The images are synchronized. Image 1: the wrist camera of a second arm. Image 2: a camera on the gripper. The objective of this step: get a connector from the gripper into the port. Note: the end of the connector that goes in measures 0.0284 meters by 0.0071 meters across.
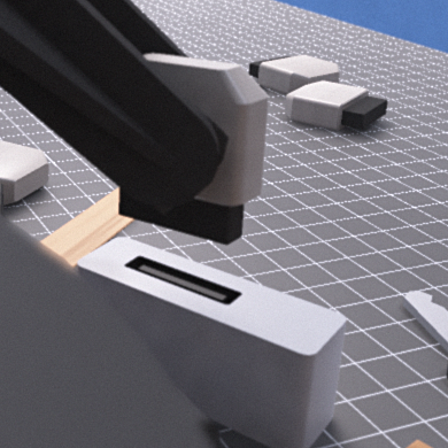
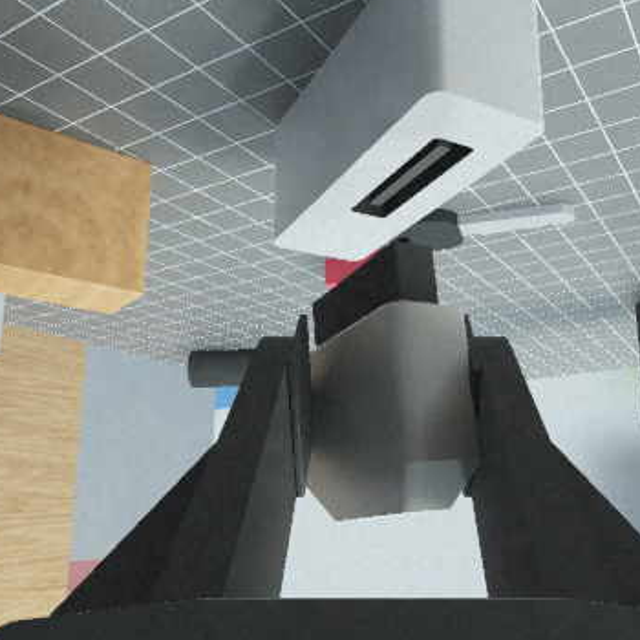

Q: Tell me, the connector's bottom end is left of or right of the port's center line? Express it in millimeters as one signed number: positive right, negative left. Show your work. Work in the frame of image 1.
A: Leading end at (177, 225), port at (181, 279)
Gap along the axis ≈ 17.2 mm
Pushed straight in, it lands at (173, 292)
Its miss has a component of 6.7 px left
Scale that way ≈ 4.35 px/mm
Offset = 6.7 / 4.35 = 1.5 mm
Final answer: -1.5

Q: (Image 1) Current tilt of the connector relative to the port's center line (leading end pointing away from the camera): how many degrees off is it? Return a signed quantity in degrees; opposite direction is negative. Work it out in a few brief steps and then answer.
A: If it were straight, the connector would be seen about 64° from end-on
It's seen about 69° from end-on
Its rear end leans 69 - 64 = 5° farther from the camera, so its leading end points closer to the camera
Final answer: -5

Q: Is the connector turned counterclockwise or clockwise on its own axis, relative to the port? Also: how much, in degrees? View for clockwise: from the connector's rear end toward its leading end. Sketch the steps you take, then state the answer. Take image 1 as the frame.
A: Across its leading end, its midline runs from (125, 210) to (235, 241)
Matched to the port, that would run from (125, 211) to (235, 241)
So it's rolled about 0°
Final answer: 0°

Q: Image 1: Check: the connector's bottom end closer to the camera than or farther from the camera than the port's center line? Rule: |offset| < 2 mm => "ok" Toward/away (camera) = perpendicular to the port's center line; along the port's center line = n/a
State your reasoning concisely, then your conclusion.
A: Image 1: leading end at (177, 225), port at (181, 279)
Image 2: leading end at (366, 277), port at (406, 182)
Let g be the gap along the axis, d the offset away from image 1's camera, and s the offset to the right in image 1
s ≈ -1.6 mm
In image 1 it looks 11.8 mm out along the axis: 0.88 g + 0.48 d = 11.8
In image 2 it looks -6.7 mm across the axis (right is positive): 1.0 d - 0.04 s = -6.7
Solving: g = 17.1 mm, d = -6.8 mm
Final answer: Closer

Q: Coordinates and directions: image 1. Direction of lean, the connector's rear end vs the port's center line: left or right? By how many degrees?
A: Left, 1°

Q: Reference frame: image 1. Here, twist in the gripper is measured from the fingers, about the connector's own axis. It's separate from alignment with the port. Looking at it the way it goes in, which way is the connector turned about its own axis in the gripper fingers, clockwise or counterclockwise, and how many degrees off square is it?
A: 30° clockwise

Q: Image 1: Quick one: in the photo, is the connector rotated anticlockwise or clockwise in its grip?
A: It's rotated clockwise in its grip.
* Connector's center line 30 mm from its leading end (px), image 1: (184, 94)
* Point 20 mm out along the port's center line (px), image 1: (186, 202)
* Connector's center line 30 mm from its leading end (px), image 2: (384, 465)
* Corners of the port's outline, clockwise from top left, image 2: (348, 210), (435, 136), (476, 149), (384, 218)
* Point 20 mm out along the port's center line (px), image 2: (408, 297)
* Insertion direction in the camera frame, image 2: [-0.01, -0.98, 0.21]
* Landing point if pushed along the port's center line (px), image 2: (366, 178)
